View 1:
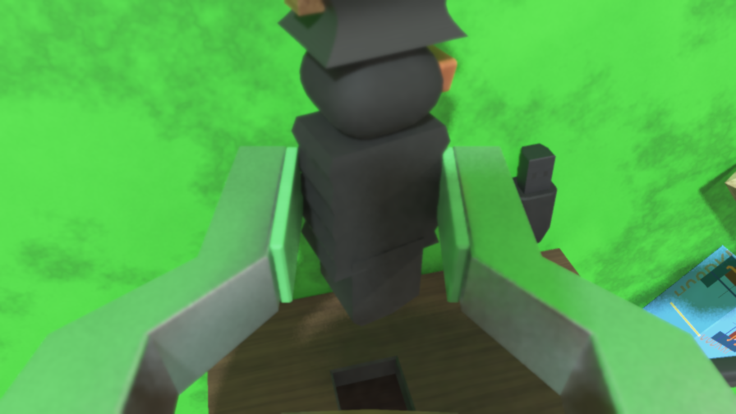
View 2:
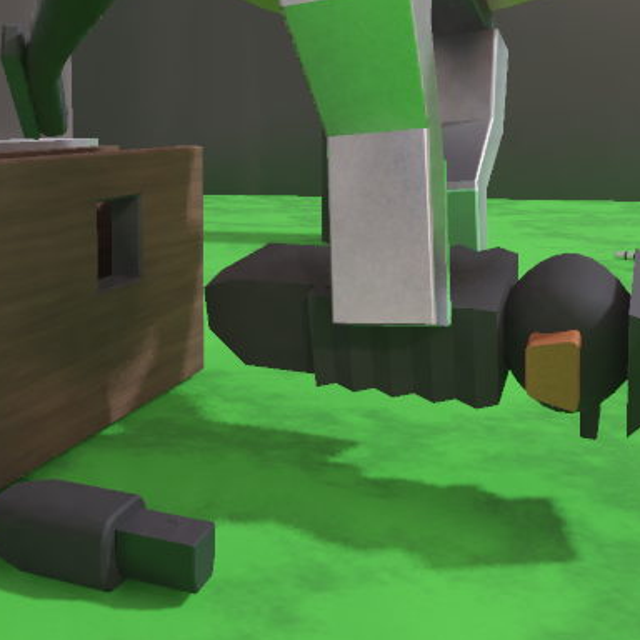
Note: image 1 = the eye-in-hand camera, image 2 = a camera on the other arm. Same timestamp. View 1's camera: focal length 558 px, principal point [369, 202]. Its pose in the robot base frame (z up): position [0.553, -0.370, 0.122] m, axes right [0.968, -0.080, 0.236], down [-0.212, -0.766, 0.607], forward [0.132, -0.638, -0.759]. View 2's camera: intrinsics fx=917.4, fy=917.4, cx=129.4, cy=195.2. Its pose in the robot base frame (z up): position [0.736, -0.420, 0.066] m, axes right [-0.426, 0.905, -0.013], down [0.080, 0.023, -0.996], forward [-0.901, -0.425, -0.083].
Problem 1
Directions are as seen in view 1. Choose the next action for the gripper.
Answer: Roll the grasped piece 14.7° clockwise, as seen from its back end. Move the grasped piece 10.1 mm toward the camera. Then guide it straight in.
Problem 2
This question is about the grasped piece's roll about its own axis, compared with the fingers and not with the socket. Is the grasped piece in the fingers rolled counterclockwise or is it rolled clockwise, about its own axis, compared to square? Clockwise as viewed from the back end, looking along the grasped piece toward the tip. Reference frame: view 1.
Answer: Counterclockwise
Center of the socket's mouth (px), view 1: [372, 392]
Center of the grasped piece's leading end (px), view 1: [368, 307]
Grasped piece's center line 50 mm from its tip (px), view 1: [369, 141]
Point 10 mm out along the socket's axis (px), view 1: [371, 370]
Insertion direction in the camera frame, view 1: [0.02, 0.78, 0.63]
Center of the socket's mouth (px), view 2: [120, 242]
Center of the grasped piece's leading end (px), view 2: [215, 298]
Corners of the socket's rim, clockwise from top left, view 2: [98, 203], [140, 196], [141, 277], [99, 291]
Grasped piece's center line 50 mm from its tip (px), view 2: [480, 323]
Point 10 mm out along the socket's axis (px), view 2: [162, 244]
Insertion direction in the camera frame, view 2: [-0.88, -0.03, 0.48]
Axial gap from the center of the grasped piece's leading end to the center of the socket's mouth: 22.6 mm
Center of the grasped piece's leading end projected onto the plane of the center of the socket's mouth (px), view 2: [117, 289]
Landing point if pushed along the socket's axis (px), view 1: [370, 360]
